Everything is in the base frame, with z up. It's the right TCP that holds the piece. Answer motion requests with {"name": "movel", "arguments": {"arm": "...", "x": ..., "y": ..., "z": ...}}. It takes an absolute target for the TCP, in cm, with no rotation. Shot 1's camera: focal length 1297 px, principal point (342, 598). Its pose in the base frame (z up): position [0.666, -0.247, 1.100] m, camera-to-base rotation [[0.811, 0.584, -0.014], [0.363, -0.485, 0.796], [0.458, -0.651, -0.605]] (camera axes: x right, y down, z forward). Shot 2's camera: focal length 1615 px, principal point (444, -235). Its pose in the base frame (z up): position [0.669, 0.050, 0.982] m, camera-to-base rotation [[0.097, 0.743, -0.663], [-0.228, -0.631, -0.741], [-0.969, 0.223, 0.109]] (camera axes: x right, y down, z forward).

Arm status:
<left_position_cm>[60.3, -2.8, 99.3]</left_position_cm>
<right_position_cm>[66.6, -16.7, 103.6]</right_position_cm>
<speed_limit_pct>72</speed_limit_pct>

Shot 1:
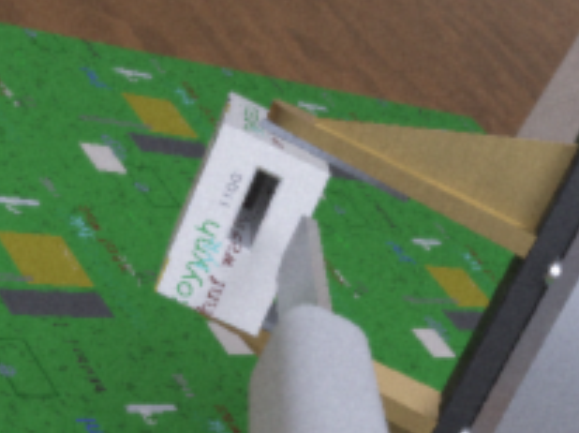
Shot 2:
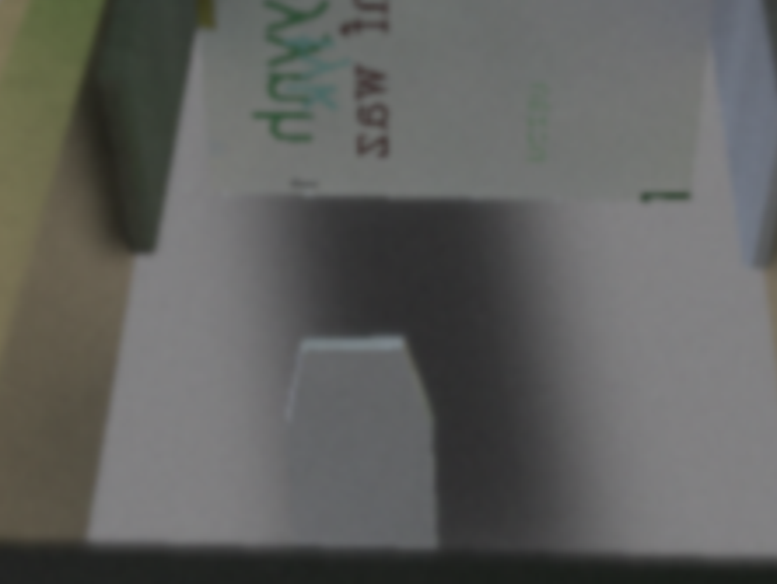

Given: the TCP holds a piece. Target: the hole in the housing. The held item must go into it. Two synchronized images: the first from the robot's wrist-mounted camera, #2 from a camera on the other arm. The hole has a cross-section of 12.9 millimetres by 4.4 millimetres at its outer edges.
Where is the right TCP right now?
[66.6, -16.7, 103.6]
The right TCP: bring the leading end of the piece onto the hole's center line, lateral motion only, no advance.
{"name": "movel", "arguments": {"arm": "right", "x": 66.0, "y": -17.0, "z": 103.4}}
